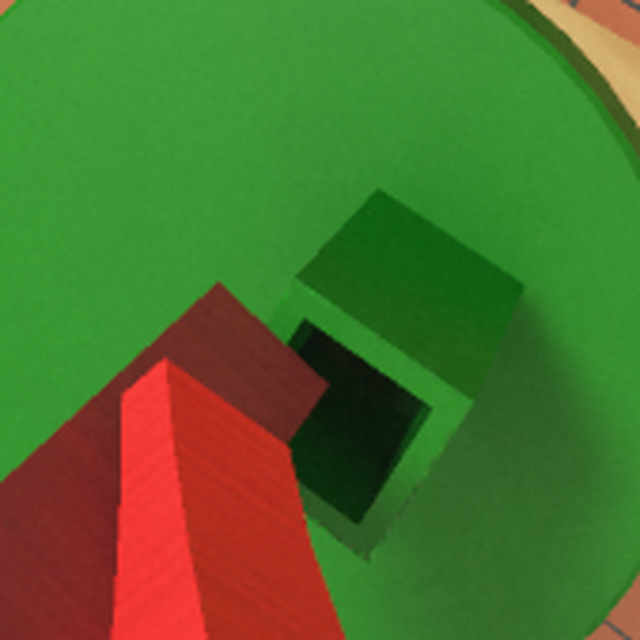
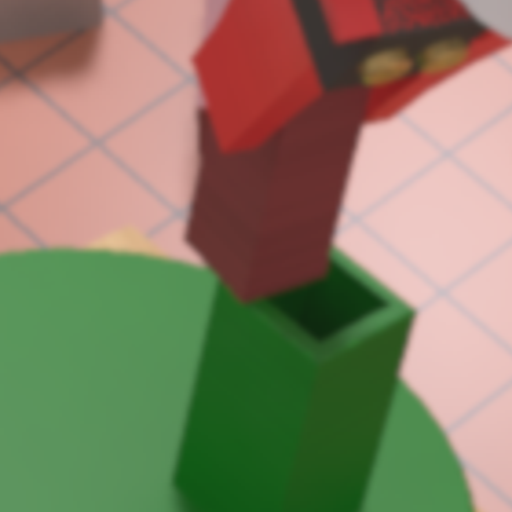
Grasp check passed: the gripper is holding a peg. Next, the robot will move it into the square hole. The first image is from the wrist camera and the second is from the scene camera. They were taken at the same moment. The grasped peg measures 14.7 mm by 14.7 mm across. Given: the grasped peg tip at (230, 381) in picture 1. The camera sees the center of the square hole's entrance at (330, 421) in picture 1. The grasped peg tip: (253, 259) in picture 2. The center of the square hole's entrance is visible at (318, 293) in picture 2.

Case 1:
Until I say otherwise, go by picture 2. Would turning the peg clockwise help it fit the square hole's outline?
No.
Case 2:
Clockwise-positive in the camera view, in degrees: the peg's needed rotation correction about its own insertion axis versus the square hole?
-9°
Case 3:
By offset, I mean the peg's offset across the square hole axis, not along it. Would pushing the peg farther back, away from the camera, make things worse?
Yes
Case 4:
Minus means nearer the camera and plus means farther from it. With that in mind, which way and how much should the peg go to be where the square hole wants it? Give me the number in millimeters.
-3.8 mm
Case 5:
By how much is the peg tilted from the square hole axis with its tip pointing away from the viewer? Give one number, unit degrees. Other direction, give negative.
0
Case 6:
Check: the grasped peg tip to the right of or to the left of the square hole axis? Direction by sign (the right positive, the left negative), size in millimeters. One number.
-10.1
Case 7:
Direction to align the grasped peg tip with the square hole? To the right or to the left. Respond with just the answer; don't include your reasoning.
right
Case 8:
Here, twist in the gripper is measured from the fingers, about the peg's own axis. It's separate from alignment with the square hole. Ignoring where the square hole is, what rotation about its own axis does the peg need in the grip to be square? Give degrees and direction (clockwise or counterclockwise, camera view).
7° clockwise
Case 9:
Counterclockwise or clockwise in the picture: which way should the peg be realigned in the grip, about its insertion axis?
clockwise
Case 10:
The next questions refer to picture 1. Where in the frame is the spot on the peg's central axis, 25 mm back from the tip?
(145, 478)
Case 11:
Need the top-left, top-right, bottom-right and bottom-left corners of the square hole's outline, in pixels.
(303, 317), (433, 408), (358, 526), (232, 433)
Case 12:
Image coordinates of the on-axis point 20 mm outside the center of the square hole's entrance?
(276, 503)
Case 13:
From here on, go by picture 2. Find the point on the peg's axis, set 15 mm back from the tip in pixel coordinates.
(272, 177)
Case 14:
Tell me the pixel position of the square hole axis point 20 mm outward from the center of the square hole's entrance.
(346, 184)
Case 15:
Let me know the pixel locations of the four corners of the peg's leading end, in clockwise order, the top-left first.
(182, 241), (264, 215), (324, 277), (242, 305)
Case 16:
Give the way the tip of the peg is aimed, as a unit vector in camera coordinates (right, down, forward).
[-0.20, 0.69, 0.70]
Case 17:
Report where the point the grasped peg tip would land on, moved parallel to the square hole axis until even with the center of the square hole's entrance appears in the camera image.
(253, 260)
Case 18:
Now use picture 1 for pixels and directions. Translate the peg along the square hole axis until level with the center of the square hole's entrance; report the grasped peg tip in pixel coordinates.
(230, 380)
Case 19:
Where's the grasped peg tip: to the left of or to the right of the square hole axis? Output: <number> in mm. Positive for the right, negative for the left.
-10.4
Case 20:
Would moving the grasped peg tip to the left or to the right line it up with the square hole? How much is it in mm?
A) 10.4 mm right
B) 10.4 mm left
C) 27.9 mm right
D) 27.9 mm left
A
